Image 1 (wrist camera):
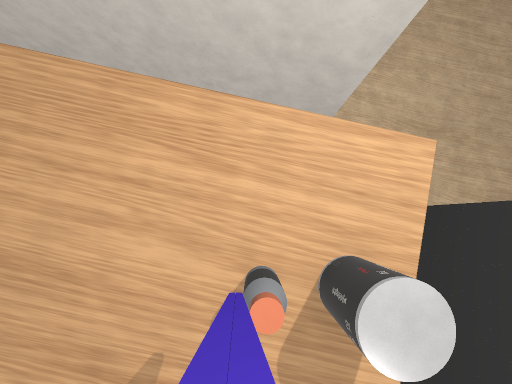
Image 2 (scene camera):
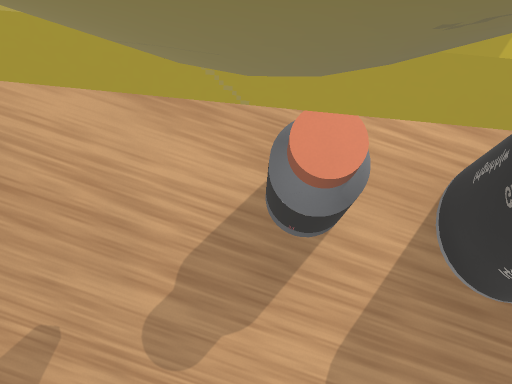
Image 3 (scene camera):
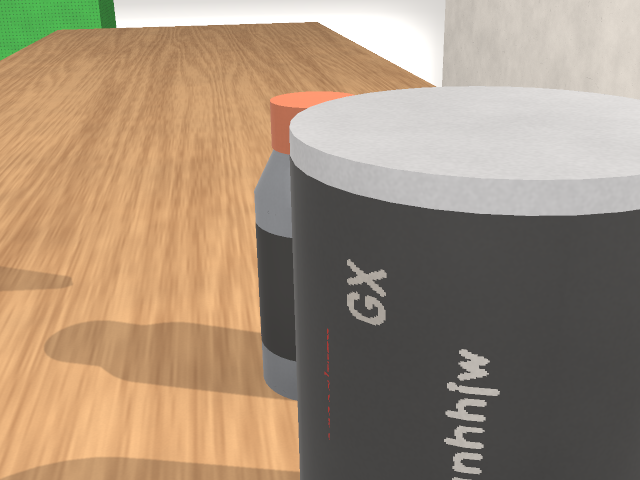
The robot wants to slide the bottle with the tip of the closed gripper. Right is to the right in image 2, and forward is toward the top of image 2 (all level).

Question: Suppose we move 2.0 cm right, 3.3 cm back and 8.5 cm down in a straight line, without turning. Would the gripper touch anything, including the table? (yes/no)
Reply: yes
